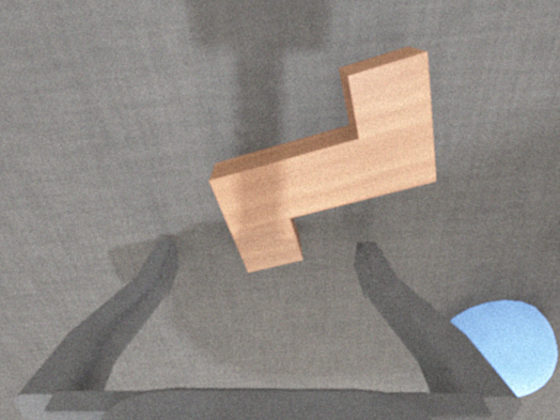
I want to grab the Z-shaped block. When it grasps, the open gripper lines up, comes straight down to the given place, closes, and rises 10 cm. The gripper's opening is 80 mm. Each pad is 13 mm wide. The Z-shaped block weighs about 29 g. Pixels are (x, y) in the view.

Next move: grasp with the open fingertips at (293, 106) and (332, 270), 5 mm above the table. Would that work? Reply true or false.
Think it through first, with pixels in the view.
Way in: clear.
The fingers overlap it by 11 mm from their tips.
Width at the pads: 23 mm
Once gripped, the pads press on it head-on.
Weight: about 29 g
Center of mass: (319, 171), 4 mm horizontally from the middle of where it's gripped
The pads can hold that.
Answer: true
